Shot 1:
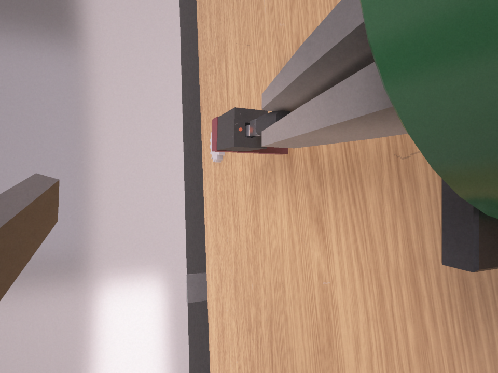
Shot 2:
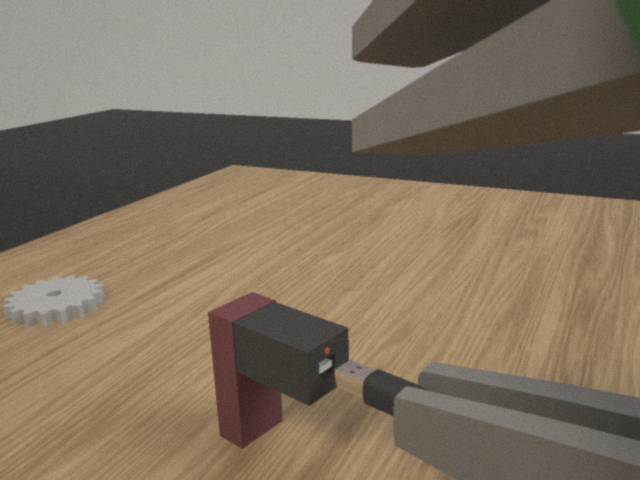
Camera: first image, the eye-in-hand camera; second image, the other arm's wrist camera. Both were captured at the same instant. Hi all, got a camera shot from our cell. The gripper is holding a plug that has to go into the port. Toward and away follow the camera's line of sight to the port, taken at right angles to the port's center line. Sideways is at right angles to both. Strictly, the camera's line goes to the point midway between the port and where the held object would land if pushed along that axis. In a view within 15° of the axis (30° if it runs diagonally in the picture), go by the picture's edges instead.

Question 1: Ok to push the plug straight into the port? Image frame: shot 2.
Yes. It's lined up and straight, so push it straight in.
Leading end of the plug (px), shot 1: (255, 129)
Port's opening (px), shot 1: (251, 130)
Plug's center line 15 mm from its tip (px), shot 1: (267, 125)
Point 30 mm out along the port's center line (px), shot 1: (274, 123)
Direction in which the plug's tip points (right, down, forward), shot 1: [-0.36, -0.08, 0.93]
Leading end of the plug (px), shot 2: (342, 373)
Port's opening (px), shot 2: (327, 367)
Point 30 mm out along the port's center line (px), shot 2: (401, 398)
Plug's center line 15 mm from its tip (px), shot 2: (378, 389)
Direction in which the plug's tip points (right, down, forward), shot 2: [-0.76, -0.20, 0.62]
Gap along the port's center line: 6.4 mm
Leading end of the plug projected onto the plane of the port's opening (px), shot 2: (327, 367)
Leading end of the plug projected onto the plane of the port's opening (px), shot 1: (251, 130)
